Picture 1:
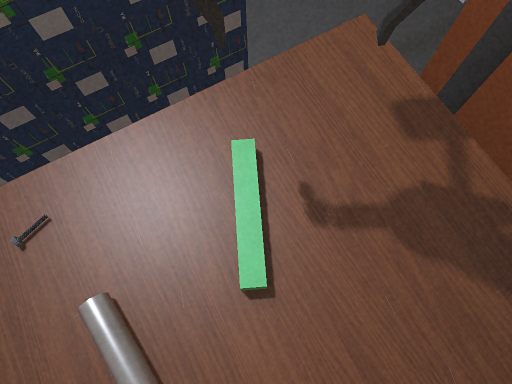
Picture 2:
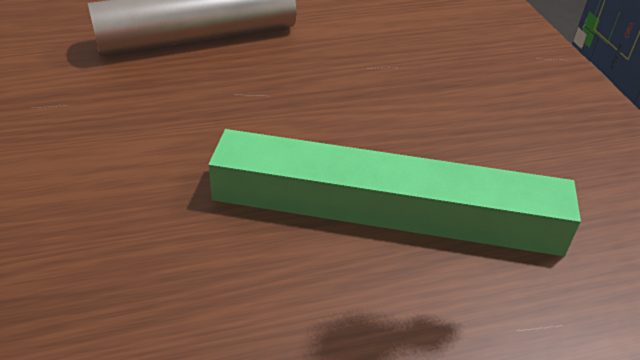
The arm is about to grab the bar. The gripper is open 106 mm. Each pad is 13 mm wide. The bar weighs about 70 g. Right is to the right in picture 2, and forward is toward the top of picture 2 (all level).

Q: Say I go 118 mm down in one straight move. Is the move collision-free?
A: Yes
